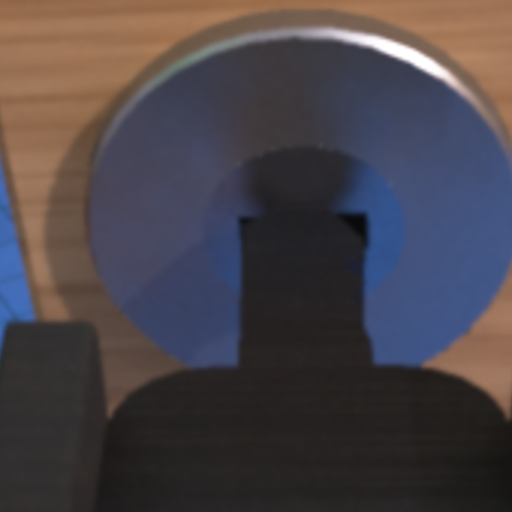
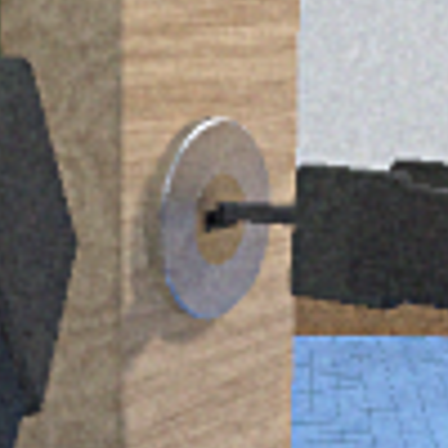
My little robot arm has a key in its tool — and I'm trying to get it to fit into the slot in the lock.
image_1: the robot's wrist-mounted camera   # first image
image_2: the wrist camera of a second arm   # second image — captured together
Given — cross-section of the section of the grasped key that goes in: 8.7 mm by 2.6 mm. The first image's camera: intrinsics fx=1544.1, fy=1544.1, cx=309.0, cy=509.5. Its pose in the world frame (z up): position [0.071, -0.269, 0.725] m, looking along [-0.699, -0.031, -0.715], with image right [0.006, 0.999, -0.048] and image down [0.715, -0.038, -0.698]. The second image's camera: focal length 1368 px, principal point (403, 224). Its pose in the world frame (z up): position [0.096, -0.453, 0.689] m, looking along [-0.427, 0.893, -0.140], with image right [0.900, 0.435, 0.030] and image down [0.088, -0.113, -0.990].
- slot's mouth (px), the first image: (304, 233)
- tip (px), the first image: (304, 216)
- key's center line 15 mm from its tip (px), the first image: (306, 346)
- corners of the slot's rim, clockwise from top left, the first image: (238, 217), (367, 211), (368, 248), (241, 254)
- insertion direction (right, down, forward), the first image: [-0.01, -0.72, 0.70]
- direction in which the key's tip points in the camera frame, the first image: [-0.01, -0.70, 0.72]
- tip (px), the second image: (222, 209)
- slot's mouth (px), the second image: (220, 219)
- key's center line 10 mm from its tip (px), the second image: (276, 213)
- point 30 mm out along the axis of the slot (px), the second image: (390, 236)
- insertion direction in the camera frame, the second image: [-0.90, -0.09, 0.43]
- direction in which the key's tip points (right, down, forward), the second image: [-0.90, -0.06, 0.42]
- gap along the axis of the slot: 0.2 mm
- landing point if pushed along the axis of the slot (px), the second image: (221, 209)
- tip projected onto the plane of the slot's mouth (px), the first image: (304, 215)
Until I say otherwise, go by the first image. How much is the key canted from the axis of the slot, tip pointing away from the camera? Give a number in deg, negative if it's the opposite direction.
1
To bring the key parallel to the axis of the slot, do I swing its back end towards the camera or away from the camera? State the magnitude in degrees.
1 deg away
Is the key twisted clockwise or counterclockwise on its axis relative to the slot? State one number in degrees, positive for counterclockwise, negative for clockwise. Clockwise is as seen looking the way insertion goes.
-3
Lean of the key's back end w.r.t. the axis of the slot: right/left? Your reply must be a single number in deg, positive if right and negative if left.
0
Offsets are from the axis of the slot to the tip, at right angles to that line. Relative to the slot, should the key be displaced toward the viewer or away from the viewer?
Away from the viewer
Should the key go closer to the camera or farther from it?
Farther
